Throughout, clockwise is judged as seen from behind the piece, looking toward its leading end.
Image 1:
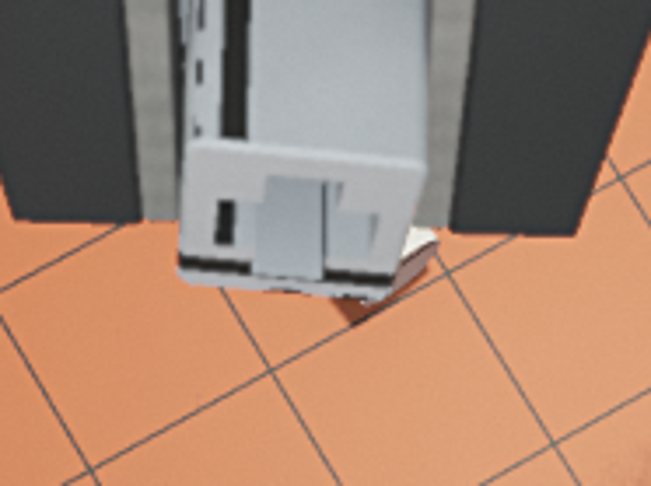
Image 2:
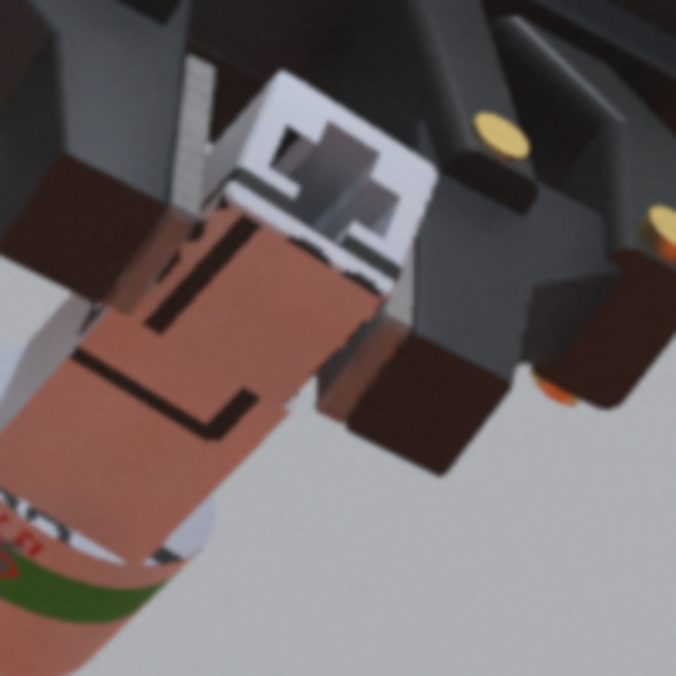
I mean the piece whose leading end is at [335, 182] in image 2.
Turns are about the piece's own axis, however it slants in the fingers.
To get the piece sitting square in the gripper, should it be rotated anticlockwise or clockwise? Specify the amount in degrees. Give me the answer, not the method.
Clockwise, 6°
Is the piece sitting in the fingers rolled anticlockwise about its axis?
Yes
